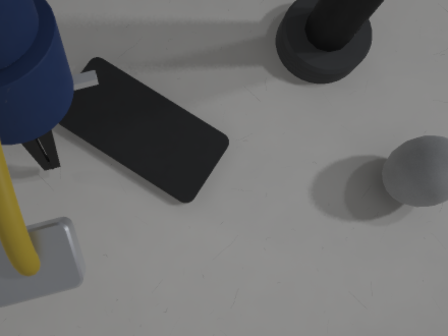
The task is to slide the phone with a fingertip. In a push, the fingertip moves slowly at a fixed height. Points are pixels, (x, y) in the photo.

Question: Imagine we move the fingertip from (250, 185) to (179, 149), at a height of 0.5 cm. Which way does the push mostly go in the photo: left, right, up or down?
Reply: left

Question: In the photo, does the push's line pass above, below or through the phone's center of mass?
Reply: Through it

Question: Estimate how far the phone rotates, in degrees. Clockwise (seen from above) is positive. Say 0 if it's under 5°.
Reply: 0
